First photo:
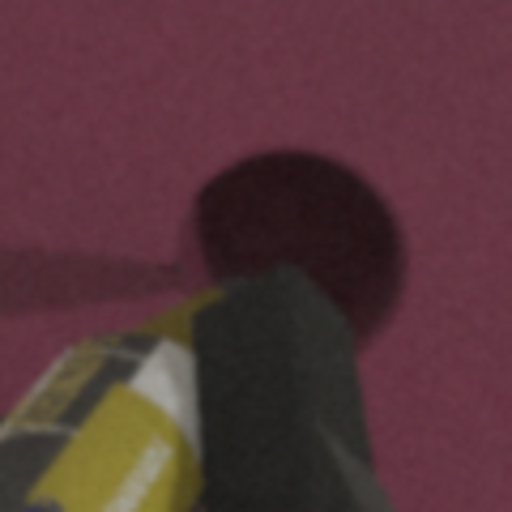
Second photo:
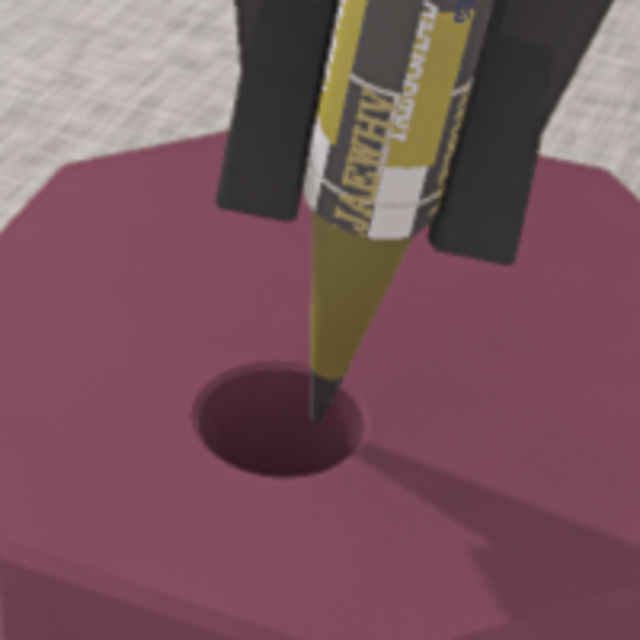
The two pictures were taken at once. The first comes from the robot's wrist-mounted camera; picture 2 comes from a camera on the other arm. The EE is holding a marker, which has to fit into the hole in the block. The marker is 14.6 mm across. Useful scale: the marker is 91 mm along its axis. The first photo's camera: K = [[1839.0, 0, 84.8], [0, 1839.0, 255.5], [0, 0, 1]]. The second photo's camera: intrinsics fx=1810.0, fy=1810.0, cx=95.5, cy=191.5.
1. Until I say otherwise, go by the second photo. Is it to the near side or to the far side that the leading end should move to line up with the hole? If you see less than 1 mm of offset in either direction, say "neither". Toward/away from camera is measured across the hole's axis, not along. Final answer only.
far side
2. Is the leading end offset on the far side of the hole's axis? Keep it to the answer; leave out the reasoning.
no
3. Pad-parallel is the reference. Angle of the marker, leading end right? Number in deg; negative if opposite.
0
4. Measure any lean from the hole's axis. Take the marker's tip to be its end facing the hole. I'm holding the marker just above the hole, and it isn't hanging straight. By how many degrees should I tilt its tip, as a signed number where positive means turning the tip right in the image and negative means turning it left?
8°
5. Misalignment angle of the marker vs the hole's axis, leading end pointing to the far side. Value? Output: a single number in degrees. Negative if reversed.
3
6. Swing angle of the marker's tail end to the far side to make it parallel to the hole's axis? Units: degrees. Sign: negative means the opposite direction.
3
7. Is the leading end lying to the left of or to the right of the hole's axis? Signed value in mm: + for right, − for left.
4.3
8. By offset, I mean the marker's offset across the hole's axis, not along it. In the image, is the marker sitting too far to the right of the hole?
Yes
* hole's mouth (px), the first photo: (285, 263)
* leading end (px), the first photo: (236, 282)
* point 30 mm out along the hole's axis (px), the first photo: (262, 373)
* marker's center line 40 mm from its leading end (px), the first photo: (108, 463)
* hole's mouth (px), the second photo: (280, 416)
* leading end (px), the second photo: (316, 417)
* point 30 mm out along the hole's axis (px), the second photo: (287, 210)
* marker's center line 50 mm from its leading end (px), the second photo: (401, 67)
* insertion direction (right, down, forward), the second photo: [0.03, 0.84, 0.55]
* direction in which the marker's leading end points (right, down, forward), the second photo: [-0.10, 0.80, 0.60]
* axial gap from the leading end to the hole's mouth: 1.3 mm
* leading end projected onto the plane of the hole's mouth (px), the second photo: (316, 426)
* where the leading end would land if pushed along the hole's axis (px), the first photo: (237, 278)
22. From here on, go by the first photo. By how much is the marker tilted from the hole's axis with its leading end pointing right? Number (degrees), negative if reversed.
7
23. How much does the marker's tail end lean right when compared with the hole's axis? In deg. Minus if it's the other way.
-7
